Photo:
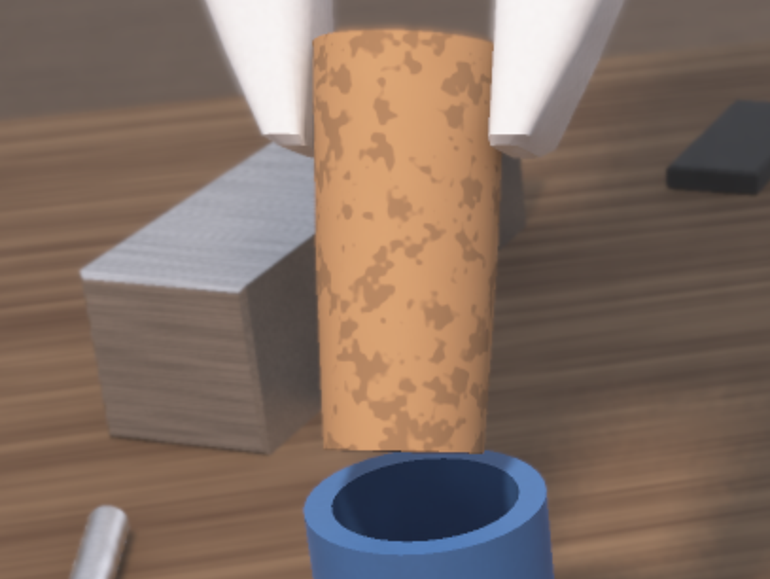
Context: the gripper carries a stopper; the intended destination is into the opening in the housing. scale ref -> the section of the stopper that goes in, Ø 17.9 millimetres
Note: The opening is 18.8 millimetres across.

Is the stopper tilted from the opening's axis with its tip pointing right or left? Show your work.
Tip at (404, 451)
30 mm back along its center line: (408, 149)
If it were straight, that would be at (370, 163)
The difference has a component of 39.9 px right
At about 10.48 px/mm, that's 39.9 / 10.48 = 3.8 mm
Its rear end leans asin(3.8 / 30) = 7° that way, so its tip points left
Final answer: left

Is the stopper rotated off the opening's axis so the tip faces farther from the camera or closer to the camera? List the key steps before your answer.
If it were straight, the stopper would be seen about 65° from end-on
It's seen about 91° from end-on
Its rear end leans 91 - 65 = 26° farther from the camera, so its tip points closer to the camera
Final answer: closer
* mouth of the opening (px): (425, 498)
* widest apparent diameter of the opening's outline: 188 px
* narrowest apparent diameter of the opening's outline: 81 px
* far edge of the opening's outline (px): (421, 459)
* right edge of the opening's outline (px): (518, 488)
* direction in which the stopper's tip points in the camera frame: [-0.02, 1.00, 0.04]
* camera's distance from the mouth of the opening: 25.0 cm
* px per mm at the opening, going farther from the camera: 4.3
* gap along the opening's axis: 5.5 mm
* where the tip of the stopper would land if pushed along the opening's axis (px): (410, 501)
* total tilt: 26 degrees
